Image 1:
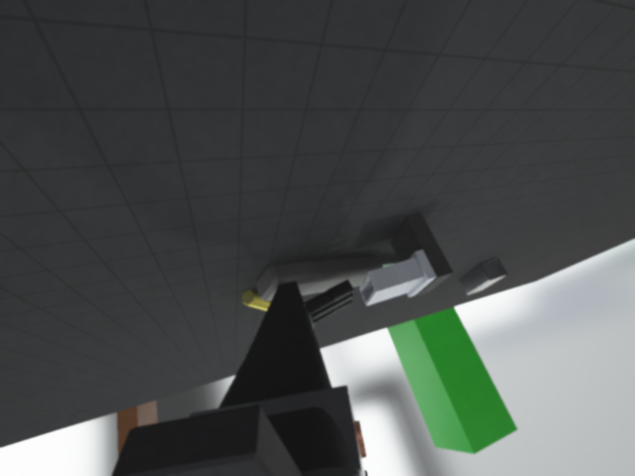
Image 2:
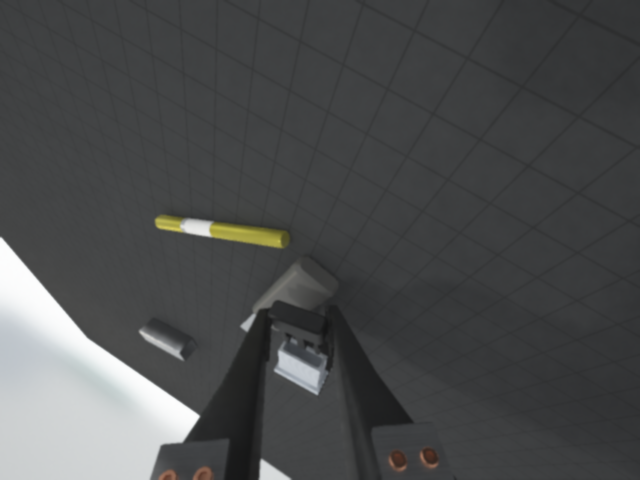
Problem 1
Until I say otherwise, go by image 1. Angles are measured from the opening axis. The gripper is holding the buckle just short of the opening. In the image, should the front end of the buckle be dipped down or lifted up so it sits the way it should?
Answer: down

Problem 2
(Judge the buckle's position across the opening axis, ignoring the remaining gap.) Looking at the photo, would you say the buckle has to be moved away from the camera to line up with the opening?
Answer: No

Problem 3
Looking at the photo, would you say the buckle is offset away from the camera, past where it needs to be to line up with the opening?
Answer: Yes

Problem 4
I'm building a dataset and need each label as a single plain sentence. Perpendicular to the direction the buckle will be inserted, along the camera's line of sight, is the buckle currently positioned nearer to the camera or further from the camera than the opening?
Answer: It is positioned further from the camera.

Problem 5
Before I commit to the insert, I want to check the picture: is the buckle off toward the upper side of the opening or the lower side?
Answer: It's off toward the upper side in the picture.
